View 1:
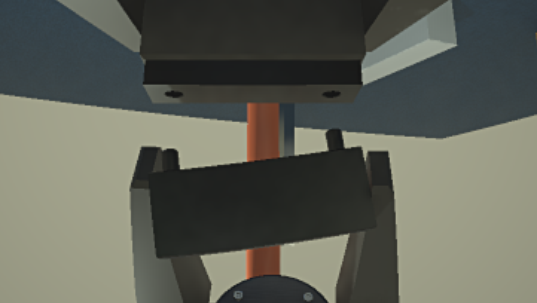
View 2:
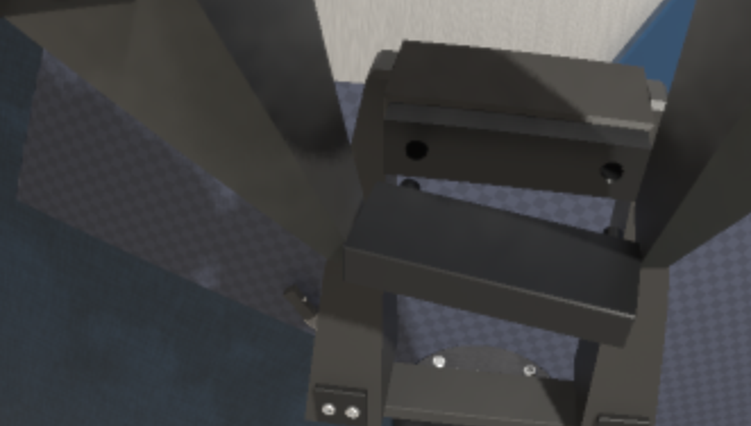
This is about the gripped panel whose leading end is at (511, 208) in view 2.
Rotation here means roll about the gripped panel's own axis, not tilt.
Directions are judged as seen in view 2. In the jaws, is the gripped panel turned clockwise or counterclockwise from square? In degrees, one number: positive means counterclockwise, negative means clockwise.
-7
